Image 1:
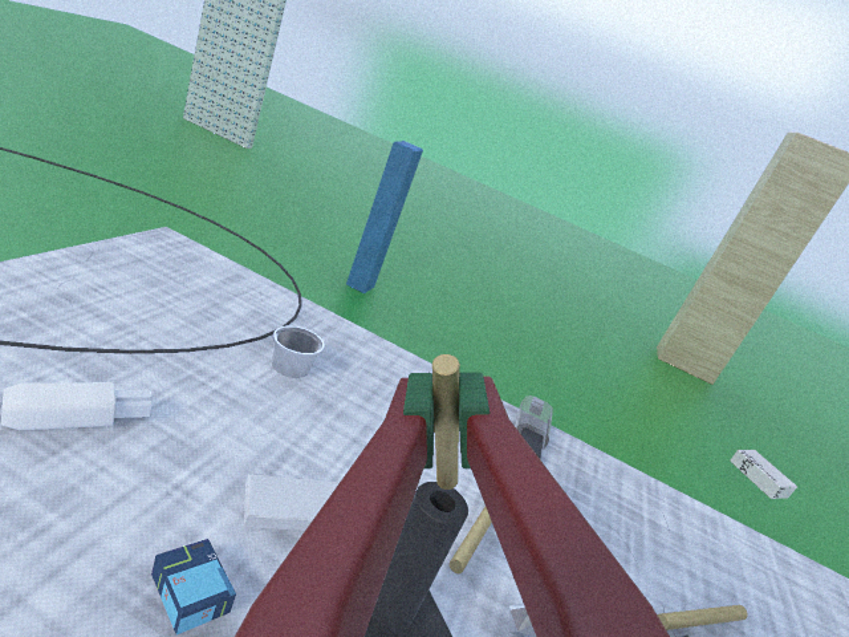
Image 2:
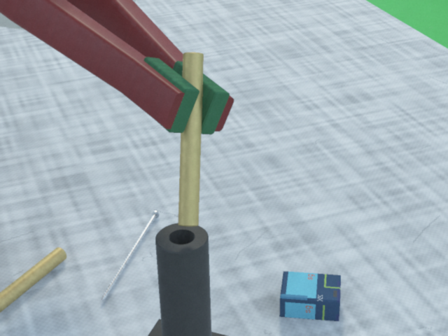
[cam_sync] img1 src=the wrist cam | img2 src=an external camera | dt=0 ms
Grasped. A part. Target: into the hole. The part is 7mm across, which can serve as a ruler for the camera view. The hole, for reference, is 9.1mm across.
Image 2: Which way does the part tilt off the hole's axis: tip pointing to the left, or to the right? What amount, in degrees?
Left, 5 degrees

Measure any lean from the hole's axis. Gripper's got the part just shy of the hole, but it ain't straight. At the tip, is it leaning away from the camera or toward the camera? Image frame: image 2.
Toward

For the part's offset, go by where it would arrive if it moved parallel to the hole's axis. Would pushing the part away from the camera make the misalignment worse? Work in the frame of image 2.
No

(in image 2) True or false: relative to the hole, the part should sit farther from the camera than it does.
True

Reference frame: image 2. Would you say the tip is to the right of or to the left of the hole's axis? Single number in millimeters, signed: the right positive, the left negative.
2.4

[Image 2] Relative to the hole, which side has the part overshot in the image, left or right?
Right
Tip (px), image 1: [447, 480]
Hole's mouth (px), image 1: [442, 501]
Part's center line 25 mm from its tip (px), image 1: [446, 437]
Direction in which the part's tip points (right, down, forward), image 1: [0.03, 0.71, 0.70]
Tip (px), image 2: [188, 225]
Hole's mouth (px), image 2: [181, 236]
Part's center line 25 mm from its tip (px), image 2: [190, 151]
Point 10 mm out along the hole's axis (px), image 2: [180, 212]
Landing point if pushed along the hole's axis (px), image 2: [188, 240]
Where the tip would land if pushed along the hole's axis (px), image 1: [440, 494]

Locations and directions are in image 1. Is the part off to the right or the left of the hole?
It's off to the left.

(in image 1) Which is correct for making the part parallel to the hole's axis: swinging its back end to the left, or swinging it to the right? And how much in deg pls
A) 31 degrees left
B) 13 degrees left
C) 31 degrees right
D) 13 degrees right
D

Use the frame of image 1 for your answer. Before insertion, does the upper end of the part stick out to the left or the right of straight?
left
